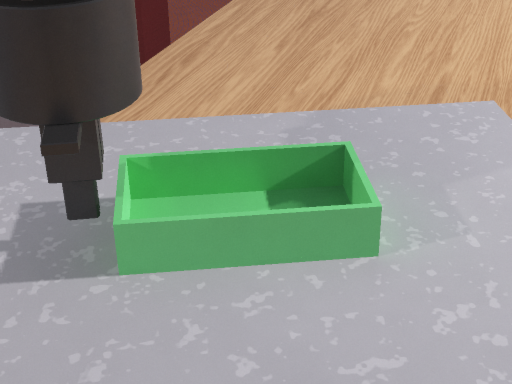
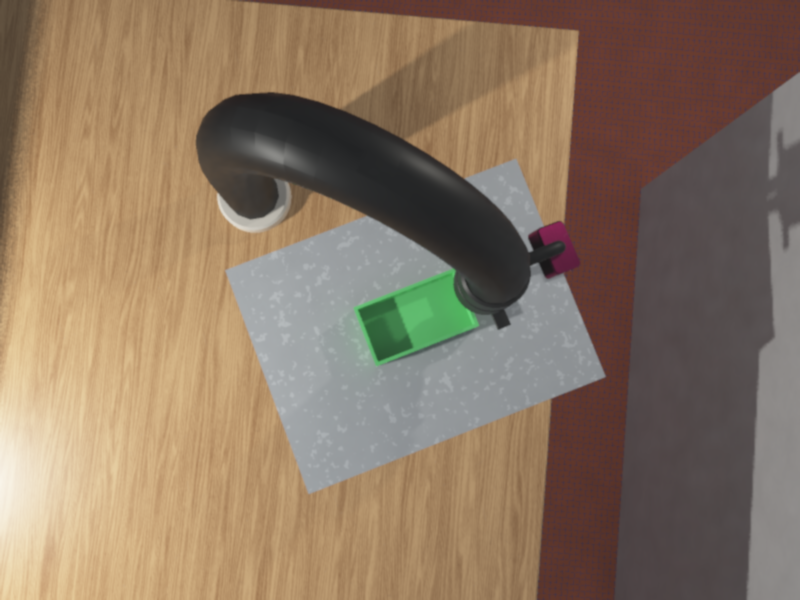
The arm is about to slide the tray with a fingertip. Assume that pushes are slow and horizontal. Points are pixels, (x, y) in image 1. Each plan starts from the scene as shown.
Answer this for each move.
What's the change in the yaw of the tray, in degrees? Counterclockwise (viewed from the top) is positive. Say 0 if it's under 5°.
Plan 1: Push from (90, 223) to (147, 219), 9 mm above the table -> 0
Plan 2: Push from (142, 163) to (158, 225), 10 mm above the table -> 34
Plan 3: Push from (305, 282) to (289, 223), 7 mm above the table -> 19
